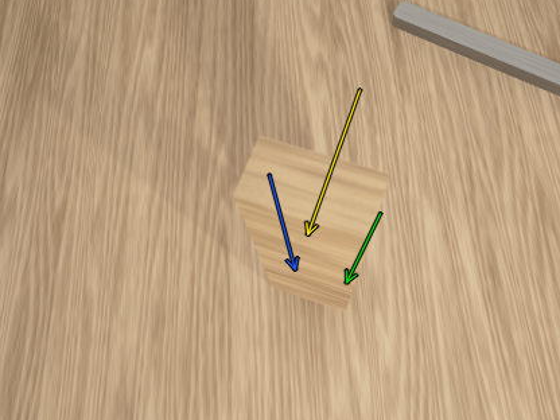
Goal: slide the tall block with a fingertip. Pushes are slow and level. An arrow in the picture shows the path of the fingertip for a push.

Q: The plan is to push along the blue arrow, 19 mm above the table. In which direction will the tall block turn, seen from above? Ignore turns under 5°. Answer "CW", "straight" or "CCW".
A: CCW
